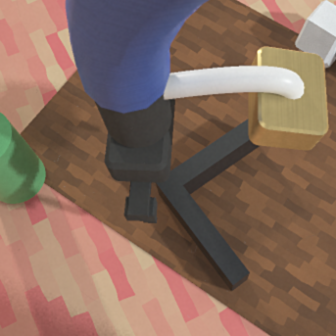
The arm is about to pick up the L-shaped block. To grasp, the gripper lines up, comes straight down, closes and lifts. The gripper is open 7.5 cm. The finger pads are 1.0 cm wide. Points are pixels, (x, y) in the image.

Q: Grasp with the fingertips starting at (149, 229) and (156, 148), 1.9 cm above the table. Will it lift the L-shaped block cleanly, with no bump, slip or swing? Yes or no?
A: No
